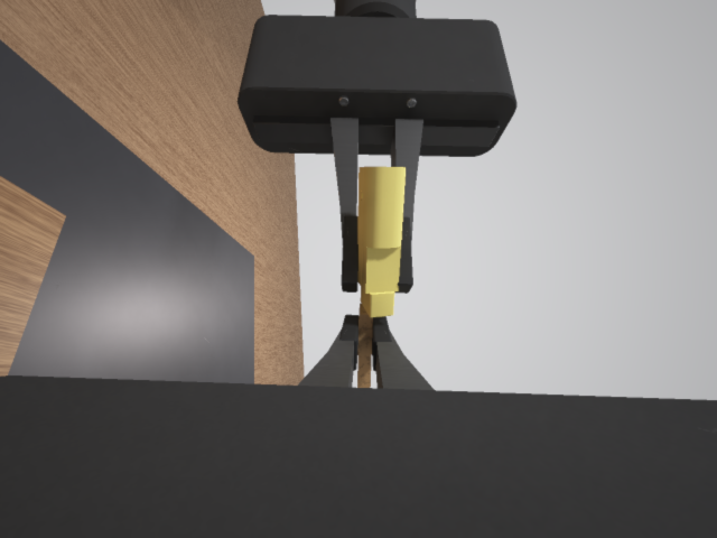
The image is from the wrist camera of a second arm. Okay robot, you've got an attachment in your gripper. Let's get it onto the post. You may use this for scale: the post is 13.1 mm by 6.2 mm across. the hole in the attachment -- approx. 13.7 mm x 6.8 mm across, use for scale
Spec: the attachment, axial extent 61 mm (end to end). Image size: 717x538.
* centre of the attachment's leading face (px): (376, 308)
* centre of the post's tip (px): (366, 308)
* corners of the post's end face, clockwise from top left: (359, 303), (372, 303), (373, 314), (358, 314)
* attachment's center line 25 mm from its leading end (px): (378, 255)
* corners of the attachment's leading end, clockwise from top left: (360, 301), (381, 299), (394, 315), (369, 318)
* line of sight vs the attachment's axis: 65 degrees
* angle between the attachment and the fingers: 39 degrees

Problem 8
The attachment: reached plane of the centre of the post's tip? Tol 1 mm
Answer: yes
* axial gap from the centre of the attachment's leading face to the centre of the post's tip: 0.6 mm
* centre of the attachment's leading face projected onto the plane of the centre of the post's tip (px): (376, 309)

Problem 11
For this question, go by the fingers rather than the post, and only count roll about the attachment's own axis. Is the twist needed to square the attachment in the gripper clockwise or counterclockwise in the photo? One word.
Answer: clockwise

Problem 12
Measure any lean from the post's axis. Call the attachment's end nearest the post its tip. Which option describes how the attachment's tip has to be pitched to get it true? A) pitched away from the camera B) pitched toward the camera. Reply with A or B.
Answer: B

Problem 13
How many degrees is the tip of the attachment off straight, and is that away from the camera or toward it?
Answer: 3°, away from the camera

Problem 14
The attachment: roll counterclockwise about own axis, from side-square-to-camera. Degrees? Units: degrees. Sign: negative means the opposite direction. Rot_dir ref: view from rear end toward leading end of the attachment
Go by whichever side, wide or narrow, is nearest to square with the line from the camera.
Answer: +18

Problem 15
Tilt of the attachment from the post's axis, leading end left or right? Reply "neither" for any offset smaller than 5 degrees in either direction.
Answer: neither

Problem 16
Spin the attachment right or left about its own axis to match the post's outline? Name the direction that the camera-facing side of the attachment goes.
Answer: left

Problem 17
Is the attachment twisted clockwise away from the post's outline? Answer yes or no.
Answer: No
